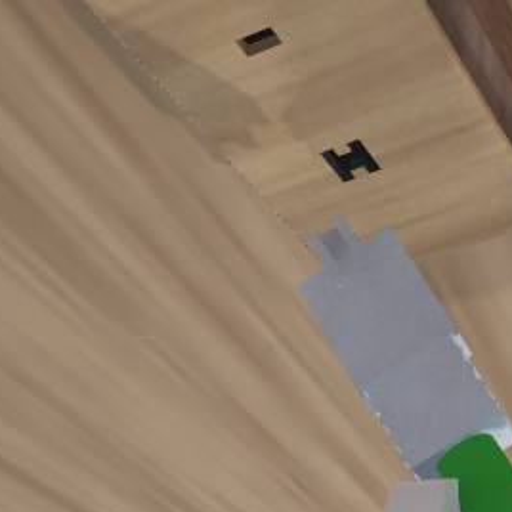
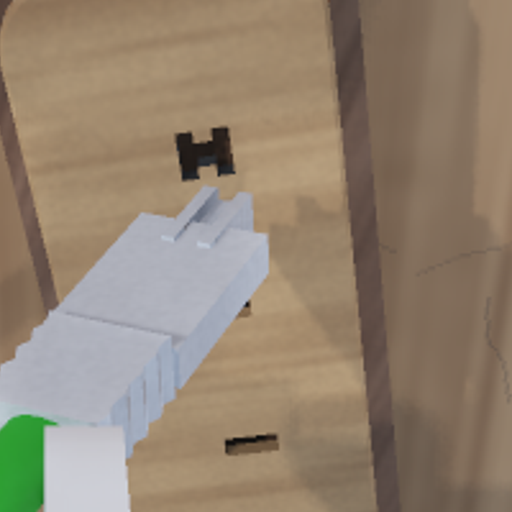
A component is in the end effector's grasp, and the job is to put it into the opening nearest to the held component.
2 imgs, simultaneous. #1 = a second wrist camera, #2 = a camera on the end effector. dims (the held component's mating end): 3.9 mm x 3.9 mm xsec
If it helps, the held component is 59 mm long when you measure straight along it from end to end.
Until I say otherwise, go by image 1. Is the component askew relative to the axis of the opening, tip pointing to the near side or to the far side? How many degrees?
11° to the far side
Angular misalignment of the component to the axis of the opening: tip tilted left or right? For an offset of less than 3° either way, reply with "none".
Left
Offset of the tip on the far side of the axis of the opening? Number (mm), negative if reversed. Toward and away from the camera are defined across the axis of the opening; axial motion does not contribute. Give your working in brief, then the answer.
Image 1: tip at (332, 236), opening at (351, 161)
Image 2: tip at (229, 211), opening at (205, 154)
Let g be the gap along the axis, d the offset away from image 1's camera, and s the offset to the right in image 1
s ≈ -1.7 mm
In image 1 it looks 6.9 mm out along the axis: 0.7 g + 0.71 d + 0.01 s = 6.9
In image 2 it looks 4.2 mm out along the axis: 0.49 g - 0.8 d - 0.35 s = 4.2
Solving: g = 8.9 mm, d = 1.0 mm
Answer: +1.0
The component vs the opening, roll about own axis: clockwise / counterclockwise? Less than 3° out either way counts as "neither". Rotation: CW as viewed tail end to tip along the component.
Clockwise
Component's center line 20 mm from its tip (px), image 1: (418, 377)
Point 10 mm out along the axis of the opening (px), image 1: (350, 240)
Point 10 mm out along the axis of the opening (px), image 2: (204, 221)
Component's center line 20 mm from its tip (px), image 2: (109, 357)
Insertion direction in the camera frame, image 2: [0.08, -0.69, 0.72]
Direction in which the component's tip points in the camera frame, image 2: [0.48, -0.63, 0.61]
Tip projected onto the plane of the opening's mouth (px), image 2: (229, 152)
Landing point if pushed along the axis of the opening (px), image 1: (333, 166)
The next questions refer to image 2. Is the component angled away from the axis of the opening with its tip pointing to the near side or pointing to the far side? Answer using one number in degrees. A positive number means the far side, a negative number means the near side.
0
